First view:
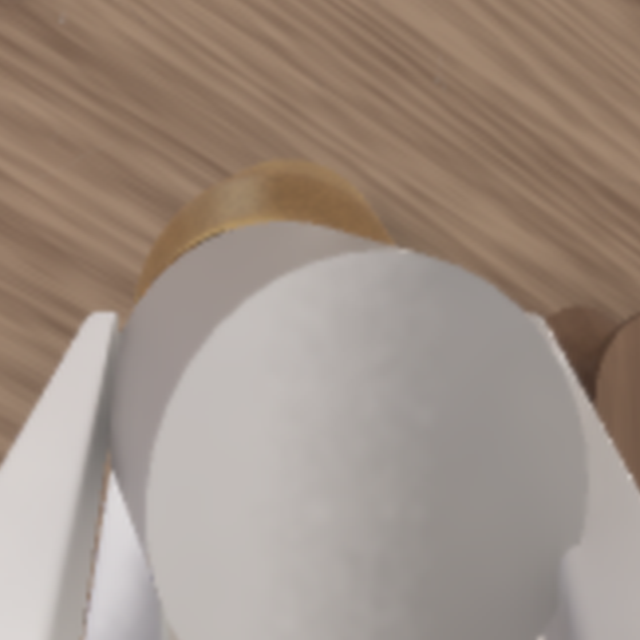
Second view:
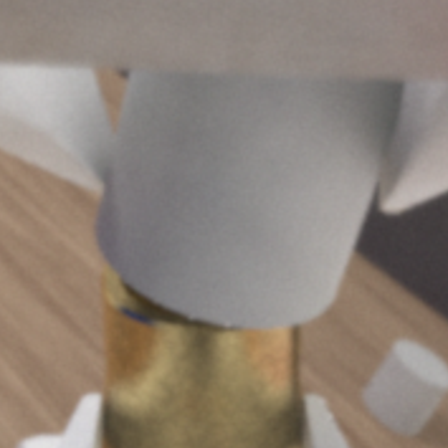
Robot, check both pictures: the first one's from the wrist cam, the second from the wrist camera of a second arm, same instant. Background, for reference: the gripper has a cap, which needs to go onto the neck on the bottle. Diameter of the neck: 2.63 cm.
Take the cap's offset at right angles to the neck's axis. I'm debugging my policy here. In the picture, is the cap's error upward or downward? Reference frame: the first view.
Downward

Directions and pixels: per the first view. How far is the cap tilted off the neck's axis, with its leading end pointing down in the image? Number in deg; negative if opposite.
0

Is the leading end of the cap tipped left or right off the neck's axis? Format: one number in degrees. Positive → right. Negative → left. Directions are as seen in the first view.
-14

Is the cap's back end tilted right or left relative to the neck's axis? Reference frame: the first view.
right

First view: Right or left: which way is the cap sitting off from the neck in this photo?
right

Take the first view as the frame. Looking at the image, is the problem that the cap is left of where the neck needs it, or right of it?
It's right of it.
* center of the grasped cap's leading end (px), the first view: (277, 398)
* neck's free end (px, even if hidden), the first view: (258, 370)
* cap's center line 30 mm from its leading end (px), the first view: (373, 485)
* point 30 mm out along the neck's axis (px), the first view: (239, 448)
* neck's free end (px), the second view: (202, 270)
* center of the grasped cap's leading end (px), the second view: (216, 251)
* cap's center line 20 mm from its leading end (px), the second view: (258, 107)
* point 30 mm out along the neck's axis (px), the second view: (202, 46)
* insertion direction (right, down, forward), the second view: [0.00, 0.94, 0.35]
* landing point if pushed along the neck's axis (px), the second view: (215, 278)
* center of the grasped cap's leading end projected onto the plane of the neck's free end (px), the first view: (279, 389)

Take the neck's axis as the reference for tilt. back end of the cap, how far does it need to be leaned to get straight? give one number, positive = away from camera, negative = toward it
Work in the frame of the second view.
+2°

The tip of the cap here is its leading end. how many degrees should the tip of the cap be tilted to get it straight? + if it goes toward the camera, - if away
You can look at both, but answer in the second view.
+2°

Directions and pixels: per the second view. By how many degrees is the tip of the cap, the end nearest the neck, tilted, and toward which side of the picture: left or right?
14° to the left

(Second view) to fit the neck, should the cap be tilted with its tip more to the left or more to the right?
right
